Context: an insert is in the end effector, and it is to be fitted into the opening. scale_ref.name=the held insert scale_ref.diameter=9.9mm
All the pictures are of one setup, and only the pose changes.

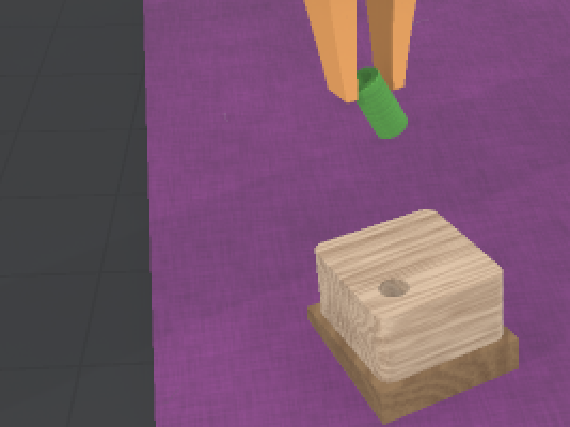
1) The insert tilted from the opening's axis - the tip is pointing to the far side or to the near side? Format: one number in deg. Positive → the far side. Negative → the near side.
14
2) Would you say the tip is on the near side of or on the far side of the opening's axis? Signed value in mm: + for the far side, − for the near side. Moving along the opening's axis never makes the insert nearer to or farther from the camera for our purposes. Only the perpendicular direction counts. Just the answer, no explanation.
-0.6
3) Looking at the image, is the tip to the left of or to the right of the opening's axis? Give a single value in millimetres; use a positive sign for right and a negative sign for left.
2.3

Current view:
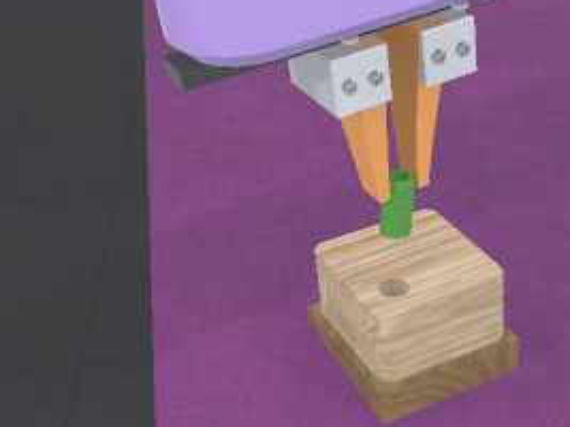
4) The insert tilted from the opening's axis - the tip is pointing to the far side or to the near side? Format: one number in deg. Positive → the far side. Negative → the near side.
-4
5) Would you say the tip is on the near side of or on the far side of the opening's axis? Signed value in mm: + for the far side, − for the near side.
3.7
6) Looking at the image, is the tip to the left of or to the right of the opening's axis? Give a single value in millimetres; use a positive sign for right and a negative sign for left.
1.6
